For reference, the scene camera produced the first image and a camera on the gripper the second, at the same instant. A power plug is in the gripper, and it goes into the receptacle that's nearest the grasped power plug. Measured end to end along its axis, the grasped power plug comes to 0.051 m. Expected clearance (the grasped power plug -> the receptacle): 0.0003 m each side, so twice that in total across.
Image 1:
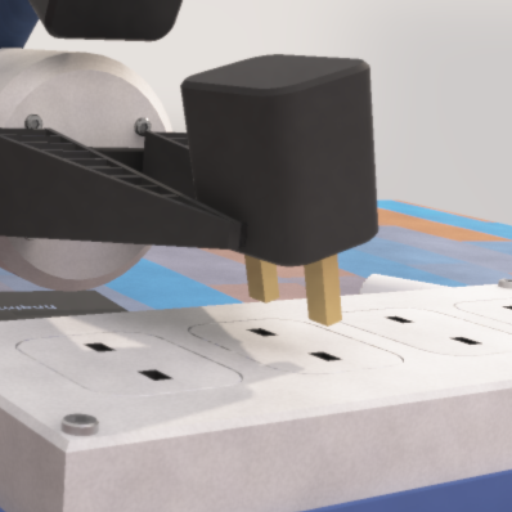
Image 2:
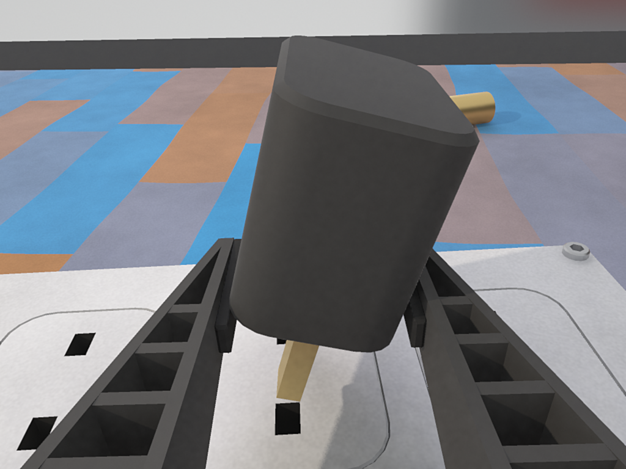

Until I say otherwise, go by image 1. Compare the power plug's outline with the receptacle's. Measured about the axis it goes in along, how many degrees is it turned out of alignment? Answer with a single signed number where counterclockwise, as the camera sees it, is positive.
-2 degrees
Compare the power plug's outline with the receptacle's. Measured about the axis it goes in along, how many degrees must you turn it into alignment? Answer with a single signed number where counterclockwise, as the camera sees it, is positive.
+2 degrees
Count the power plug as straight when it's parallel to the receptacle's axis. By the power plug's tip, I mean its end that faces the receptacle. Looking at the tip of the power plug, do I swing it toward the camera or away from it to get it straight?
Toward
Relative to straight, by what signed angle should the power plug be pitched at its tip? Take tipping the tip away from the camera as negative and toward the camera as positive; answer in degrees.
+10°
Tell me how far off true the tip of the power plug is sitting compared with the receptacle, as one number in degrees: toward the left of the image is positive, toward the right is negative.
-12°
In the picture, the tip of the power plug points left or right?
right
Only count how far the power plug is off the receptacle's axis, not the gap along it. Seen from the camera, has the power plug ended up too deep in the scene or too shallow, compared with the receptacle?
Too shallow
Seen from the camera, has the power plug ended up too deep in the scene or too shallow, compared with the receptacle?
Too shallow
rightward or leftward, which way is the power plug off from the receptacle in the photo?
leftward
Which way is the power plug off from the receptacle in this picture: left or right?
left
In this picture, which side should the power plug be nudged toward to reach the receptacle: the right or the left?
It should be nudged toward the right.
